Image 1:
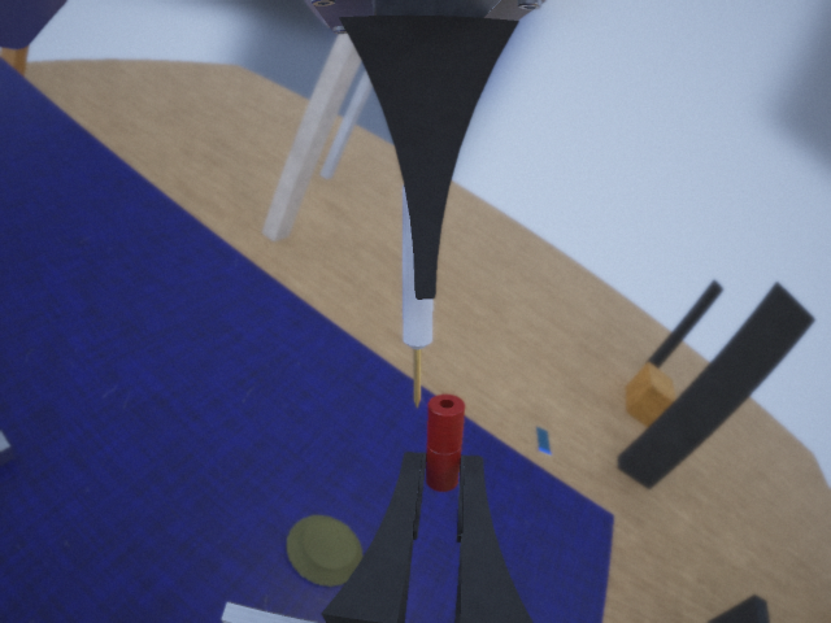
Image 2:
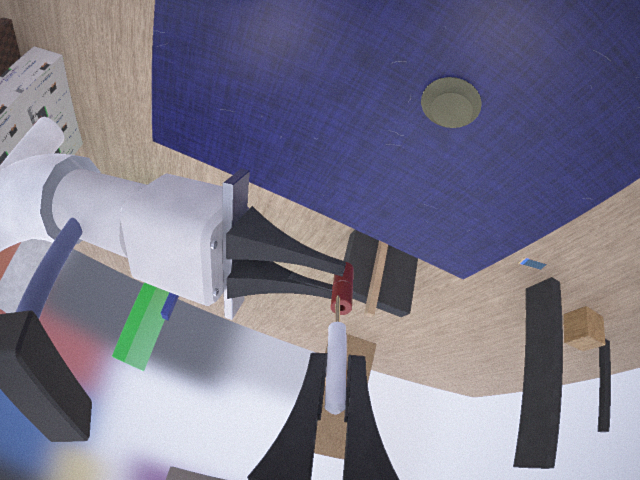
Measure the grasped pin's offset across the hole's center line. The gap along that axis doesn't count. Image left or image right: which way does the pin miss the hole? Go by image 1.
Image left

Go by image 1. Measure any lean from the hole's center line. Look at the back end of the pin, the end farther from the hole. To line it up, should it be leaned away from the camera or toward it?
Toward it

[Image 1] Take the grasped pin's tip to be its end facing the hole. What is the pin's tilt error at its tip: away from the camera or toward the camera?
The tip is off by 3° toward the camera.

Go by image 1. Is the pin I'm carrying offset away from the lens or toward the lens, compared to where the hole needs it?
It's offset toward the lens.
